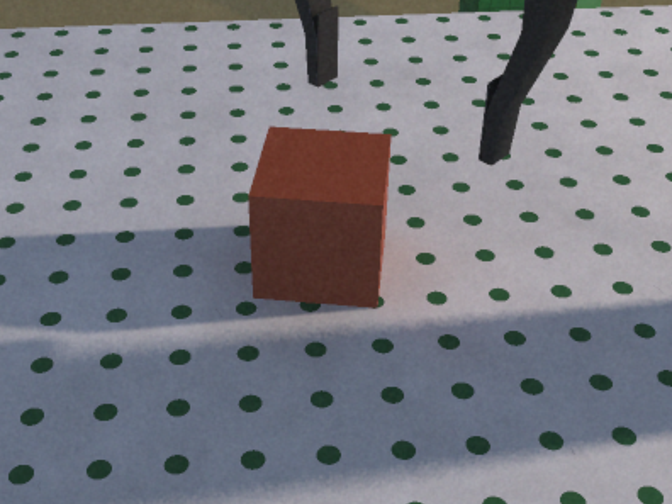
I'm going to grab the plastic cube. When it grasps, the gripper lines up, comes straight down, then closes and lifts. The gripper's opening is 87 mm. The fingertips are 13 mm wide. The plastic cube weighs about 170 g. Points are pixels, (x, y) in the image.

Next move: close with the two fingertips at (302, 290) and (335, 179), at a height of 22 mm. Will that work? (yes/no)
yes
